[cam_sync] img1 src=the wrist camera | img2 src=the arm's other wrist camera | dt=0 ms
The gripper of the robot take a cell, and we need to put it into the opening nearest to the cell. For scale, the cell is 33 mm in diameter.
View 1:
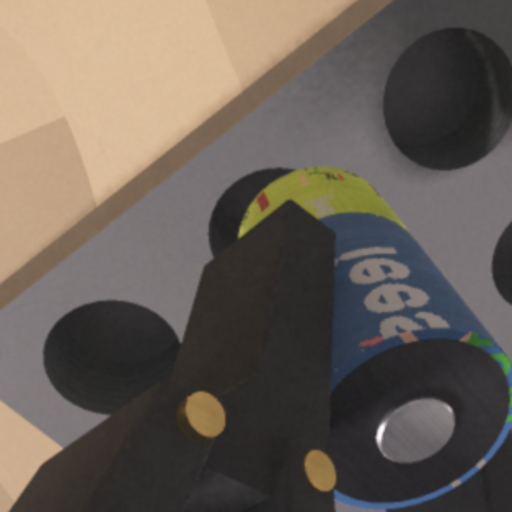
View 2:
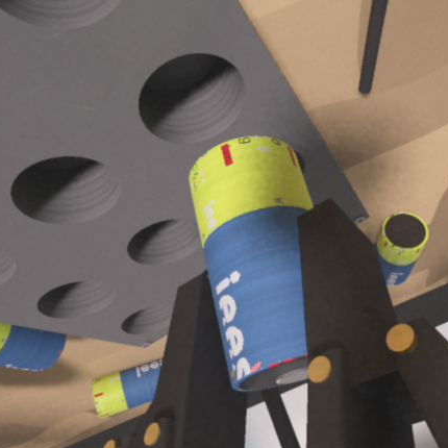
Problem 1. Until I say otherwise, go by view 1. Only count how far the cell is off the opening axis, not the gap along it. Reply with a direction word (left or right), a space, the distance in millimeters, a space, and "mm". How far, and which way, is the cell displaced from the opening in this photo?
right 7.9 mm
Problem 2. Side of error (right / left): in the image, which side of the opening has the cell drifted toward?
Right
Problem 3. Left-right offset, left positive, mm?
-7.9 mm
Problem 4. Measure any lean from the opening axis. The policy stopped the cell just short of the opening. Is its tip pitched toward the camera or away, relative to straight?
Its tip is pitched toward the camera.
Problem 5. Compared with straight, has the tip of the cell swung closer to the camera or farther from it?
closer
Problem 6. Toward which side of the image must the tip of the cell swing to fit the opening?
Right
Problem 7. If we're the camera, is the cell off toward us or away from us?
toward us
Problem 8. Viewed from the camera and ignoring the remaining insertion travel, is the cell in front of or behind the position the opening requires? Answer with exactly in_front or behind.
in_front
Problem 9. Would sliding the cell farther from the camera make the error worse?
No
